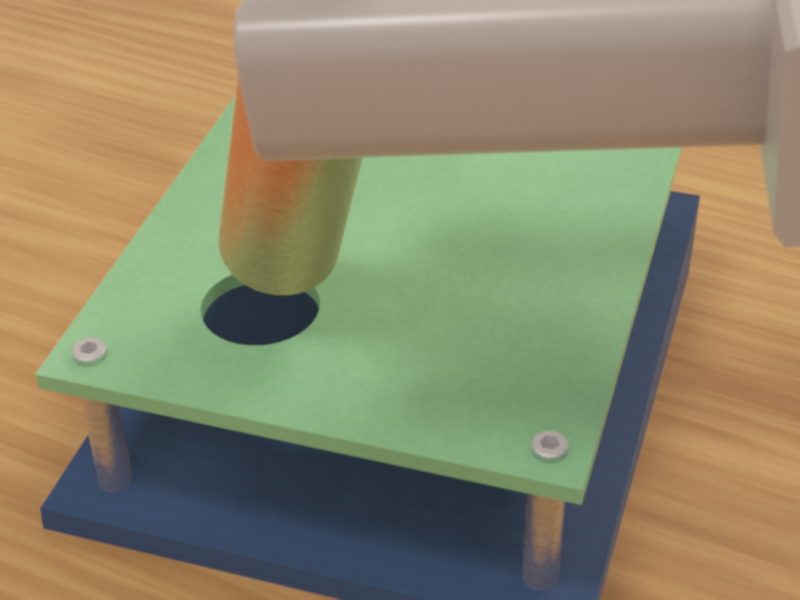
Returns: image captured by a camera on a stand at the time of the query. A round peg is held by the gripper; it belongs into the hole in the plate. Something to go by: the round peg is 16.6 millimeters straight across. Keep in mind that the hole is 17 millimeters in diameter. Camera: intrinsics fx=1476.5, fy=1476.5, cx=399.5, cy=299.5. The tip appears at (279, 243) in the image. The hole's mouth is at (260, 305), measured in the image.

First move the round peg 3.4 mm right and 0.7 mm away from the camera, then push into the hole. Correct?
Not yet. That move goes the wrong way. Tilt the round peg's rear end 9 deg left and 19 deg away from the camera, pivoting on its tip. Move the round peg 3.4 mm left and 0.7 mm away from the camera. Then slide it straight in.
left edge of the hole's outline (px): (200, 311)
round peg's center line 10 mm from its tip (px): (286, 201)
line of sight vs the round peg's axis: 35 deg
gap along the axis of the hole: 11.3 mm
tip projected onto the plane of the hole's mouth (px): (284, 306)
